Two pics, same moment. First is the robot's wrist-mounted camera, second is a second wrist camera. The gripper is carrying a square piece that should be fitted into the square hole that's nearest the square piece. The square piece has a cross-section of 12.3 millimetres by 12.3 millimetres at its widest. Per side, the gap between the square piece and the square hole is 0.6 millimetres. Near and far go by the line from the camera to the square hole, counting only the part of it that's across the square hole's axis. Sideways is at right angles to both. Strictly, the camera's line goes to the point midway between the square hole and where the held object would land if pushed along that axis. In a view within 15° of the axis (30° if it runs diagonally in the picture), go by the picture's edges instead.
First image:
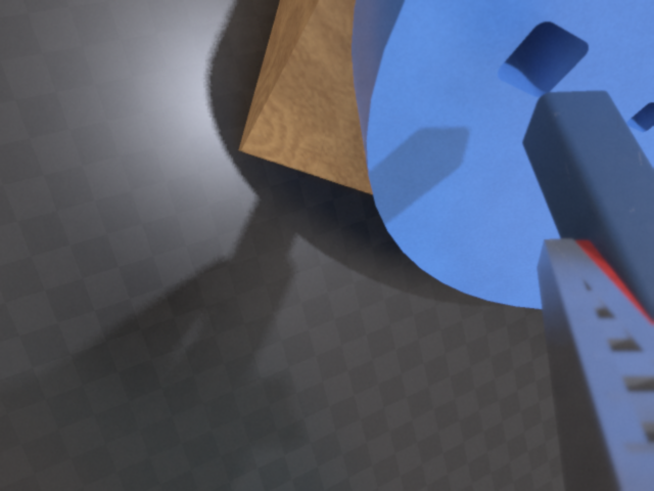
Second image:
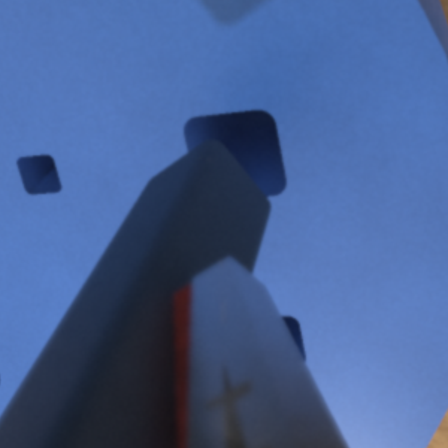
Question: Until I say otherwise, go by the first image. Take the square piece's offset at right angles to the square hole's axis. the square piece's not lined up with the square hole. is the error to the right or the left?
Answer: to the left
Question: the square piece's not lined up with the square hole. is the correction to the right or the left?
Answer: to the right
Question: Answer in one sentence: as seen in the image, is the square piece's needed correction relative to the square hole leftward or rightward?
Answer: Its needed correction is rightward.
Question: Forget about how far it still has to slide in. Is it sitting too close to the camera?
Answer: No
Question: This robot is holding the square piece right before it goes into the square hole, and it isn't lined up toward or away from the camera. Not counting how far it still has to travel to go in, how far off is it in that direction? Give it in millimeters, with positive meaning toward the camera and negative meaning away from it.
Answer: -0.7 mm
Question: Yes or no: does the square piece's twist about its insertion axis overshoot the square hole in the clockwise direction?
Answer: No
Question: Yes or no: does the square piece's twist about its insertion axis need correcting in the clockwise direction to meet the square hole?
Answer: Yes
